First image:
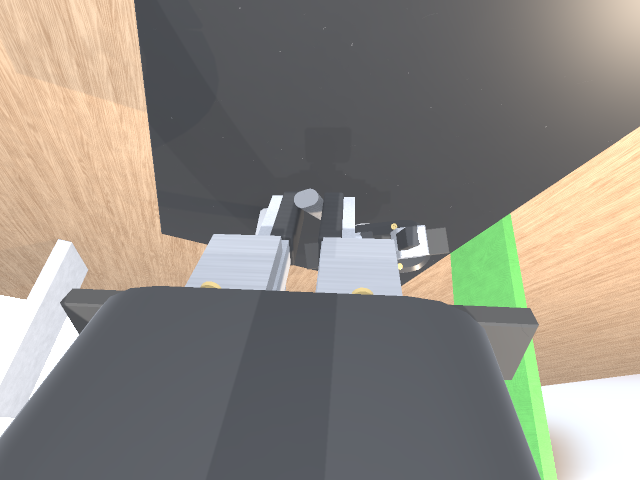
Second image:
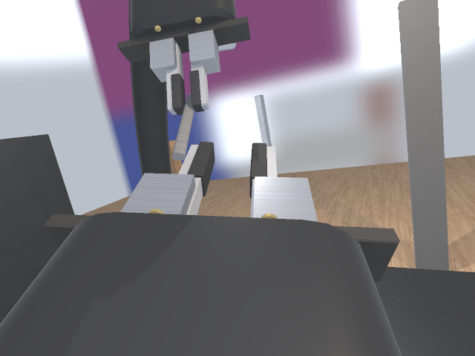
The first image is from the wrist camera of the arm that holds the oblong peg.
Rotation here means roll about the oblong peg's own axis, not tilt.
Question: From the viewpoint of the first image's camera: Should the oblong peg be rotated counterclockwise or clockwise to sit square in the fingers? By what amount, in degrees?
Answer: 19° clockwise
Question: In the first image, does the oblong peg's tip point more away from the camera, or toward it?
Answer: Away
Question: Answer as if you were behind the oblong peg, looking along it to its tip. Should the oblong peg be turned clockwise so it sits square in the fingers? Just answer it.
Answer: Yes
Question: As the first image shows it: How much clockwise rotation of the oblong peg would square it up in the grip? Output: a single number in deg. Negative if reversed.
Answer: 19
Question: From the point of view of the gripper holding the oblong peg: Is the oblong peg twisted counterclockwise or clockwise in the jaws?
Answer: Counterclockwise
